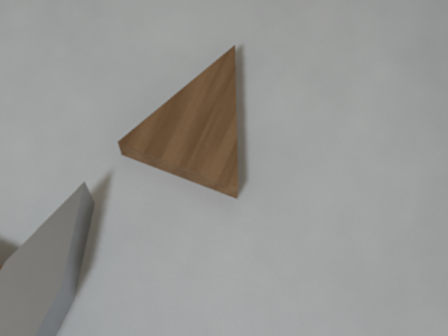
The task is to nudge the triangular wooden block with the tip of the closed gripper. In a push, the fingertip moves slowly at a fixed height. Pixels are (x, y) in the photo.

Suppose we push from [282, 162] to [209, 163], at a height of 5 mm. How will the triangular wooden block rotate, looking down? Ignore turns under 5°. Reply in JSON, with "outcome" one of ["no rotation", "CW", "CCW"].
{"outcome": "CW"}
